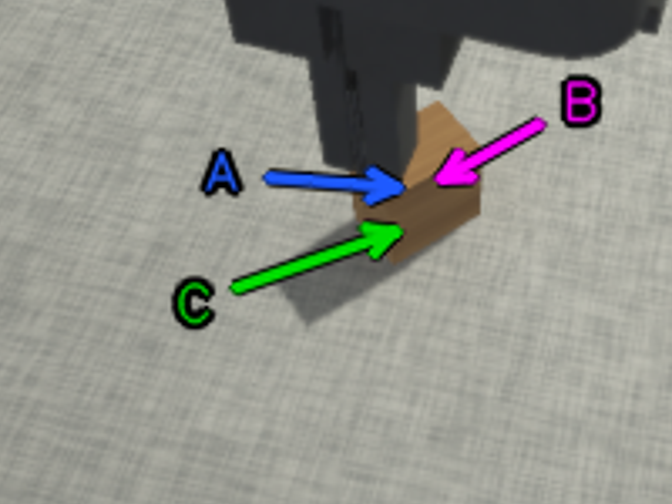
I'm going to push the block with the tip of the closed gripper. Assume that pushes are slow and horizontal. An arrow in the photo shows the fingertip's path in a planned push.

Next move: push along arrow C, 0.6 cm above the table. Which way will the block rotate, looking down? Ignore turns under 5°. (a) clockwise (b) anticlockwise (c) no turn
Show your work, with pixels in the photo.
The push goes from (236, 287) to (395, 231).
In the photo, it goes mostly right.
The center of mass is at (416, 183). Projected to the push's height, it's at (417, 203).
The push's line passes below the center of mass.
Pushing right, below the center of mass, turns it counterclockwise.
Answer: b
